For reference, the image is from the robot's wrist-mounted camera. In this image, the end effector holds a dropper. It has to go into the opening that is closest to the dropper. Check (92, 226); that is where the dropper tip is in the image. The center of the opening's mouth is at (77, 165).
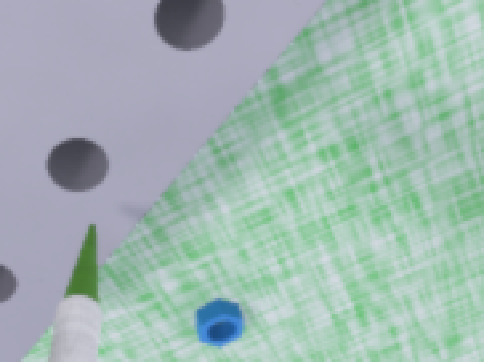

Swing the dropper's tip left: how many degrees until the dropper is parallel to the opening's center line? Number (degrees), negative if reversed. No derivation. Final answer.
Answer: 5
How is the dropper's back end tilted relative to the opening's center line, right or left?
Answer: Left
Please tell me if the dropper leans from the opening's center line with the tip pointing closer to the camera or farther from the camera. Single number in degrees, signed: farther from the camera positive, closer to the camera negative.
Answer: 1
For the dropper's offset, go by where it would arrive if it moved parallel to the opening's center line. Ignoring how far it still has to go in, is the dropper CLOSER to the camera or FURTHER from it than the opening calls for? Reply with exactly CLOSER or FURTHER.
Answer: FURTHER
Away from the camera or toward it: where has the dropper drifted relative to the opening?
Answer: Away from it
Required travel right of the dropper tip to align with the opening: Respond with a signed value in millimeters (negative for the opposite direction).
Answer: -3
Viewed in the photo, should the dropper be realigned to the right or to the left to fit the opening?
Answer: Left
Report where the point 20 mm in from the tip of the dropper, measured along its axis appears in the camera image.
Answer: (81, 302)
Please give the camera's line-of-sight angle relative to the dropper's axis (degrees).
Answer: 36
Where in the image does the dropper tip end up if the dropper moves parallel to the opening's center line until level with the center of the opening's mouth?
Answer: (92, 197)
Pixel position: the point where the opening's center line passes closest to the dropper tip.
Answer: (77, 193)
